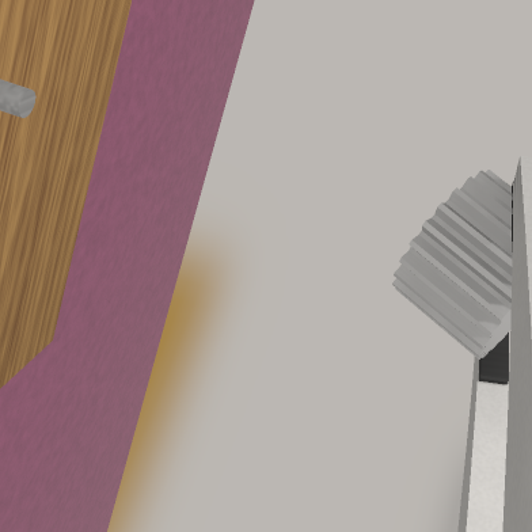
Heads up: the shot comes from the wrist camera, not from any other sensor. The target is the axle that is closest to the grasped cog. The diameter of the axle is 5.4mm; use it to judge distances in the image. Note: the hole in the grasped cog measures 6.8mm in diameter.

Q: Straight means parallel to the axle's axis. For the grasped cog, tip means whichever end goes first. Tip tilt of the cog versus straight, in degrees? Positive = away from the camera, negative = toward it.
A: +22.3°

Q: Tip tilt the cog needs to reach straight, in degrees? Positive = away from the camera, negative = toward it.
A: -22.3°

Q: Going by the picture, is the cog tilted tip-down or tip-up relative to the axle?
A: tip-up

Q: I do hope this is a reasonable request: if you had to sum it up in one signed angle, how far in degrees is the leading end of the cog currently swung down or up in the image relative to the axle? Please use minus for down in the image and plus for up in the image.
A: +20.1°

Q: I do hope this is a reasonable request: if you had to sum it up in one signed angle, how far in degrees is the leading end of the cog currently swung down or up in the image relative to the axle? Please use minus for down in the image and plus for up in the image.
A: +20.1°

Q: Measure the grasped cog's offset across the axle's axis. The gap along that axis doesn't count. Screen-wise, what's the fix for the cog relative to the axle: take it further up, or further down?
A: Take it further down on the screen.
